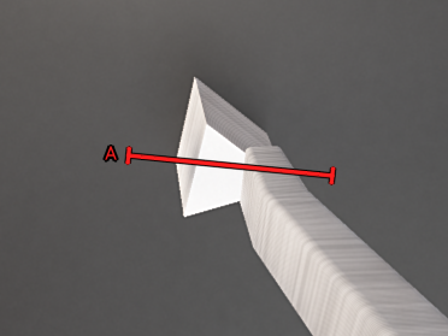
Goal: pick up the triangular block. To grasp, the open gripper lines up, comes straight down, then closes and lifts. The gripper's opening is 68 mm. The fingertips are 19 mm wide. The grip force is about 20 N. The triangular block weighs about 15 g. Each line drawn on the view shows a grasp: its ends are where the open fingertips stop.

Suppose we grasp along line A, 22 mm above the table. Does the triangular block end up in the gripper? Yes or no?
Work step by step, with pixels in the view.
Open fingertips: (128, 155) and (332, 175)
Way in: clear.
The fingers overlap it by 6 mm from their tips.
Width at the pads: 30 mm
Once gripped, the pads press on it head-on.
Weight: about 15 g
Center of mass: (219, 149), 3 mm horizontally from the middle of where it's gripped
The pads can hold that.
Answer: Yes
